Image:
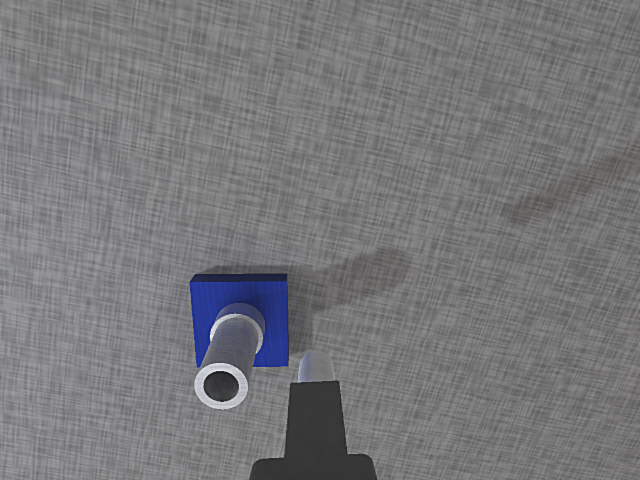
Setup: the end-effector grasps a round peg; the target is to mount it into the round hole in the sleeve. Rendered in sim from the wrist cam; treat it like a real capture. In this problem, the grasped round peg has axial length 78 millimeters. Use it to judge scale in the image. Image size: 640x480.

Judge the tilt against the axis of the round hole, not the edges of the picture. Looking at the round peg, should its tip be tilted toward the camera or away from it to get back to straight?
toward
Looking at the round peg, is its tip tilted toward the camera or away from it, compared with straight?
away
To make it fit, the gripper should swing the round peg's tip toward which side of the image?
Left
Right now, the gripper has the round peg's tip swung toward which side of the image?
Right
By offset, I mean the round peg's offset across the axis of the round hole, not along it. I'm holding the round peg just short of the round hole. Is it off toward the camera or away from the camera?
It's off toward the camera.
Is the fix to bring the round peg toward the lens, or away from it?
Away from the lens, 24 mm.
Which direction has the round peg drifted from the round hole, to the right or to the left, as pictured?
It has drifted to the right.
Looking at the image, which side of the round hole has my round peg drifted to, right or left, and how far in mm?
Right, 33 mm
